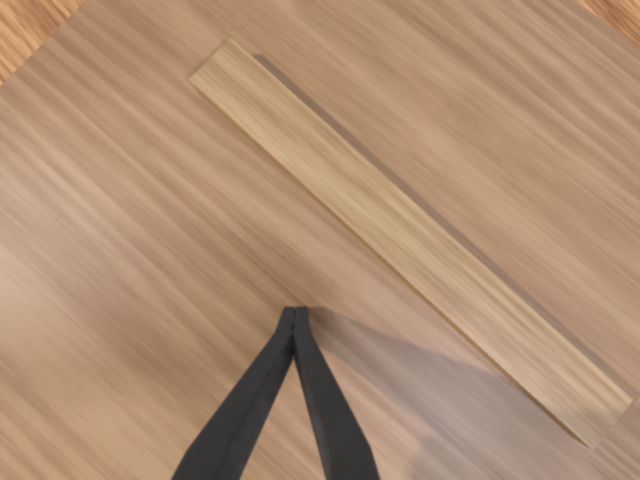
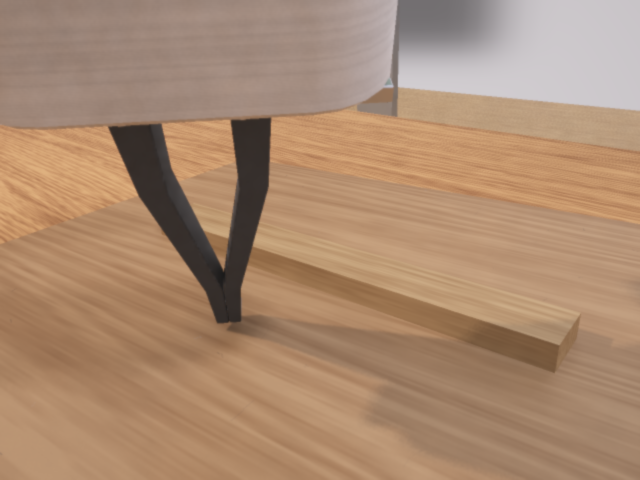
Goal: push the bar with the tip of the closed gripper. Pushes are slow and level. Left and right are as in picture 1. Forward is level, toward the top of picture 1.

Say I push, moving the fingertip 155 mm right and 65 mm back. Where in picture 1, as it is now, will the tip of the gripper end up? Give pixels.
(638, 465)

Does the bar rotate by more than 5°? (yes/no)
no
